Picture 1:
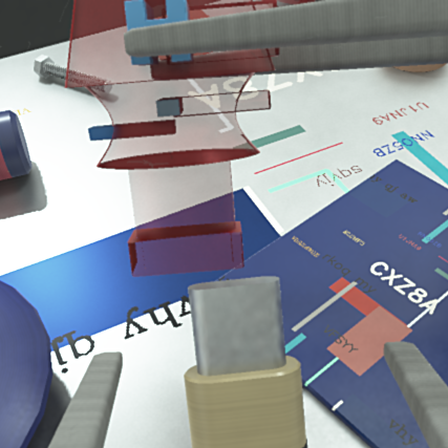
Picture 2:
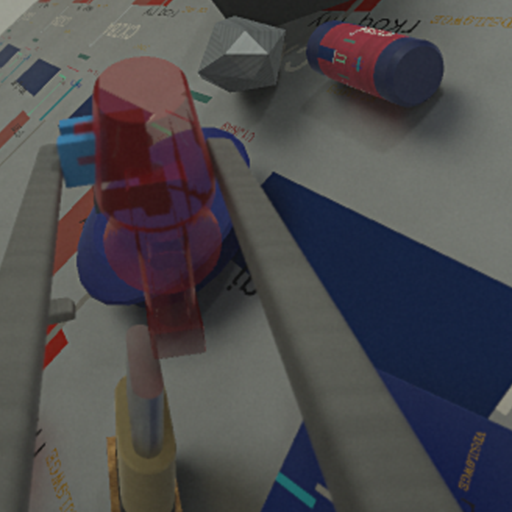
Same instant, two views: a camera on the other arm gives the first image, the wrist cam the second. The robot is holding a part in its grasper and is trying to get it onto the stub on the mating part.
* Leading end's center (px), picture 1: (189, 264)
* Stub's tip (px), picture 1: (233, 282)
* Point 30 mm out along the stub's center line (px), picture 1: (221, 159)
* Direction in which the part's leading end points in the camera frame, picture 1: [0.08, 0.95, 0.30]
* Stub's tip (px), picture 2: (143, 359)
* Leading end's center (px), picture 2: (172, 313)
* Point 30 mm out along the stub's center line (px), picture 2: (143, 267)
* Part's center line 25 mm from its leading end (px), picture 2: (162, 242)
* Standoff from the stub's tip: 4 mm
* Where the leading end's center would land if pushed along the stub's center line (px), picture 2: (172, 323)
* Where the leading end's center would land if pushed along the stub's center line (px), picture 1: (190, 279)
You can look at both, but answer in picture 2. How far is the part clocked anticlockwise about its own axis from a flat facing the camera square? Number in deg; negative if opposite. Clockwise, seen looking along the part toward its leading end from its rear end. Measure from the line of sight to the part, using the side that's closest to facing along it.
1
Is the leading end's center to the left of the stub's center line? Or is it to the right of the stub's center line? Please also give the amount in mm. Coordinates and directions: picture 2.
8 mm right
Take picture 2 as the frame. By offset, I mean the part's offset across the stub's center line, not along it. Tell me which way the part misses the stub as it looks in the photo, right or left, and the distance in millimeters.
Right, 8 millimeters
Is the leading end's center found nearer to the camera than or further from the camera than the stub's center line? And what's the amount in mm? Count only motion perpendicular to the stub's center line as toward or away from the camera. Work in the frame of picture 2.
12 mm further
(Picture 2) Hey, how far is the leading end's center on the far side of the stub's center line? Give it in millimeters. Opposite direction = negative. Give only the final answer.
12
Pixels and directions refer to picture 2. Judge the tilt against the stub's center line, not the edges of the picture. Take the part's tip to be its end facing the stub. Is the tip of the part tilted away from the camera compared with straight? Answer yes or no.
yes
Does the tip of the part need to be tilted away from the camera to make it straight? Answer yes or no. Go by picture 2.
no
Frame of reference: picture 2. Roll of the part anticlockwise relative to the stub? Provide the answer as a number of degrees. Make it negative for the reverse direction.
-3
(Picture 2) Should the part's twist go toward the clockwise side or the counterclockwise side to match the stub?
counterclockwise
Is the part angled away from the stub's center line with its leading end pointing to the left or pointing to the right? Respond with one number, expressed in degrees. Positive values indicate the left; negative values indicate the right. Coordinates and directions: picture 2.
-7
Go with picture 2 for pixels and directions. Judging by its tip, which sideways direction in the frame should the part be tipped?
Left
